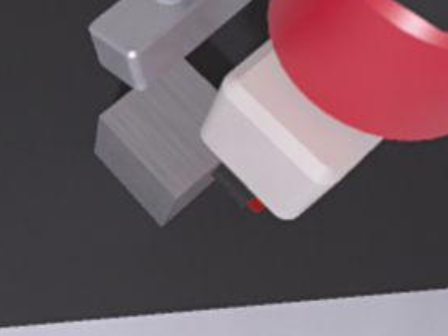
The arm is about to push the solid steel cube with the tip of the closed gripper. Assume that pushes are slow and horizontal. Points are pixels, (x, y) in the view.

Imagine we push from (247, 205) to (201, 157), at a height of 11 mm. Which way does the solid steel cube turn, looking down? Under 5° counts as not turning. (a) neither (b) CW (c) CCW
c
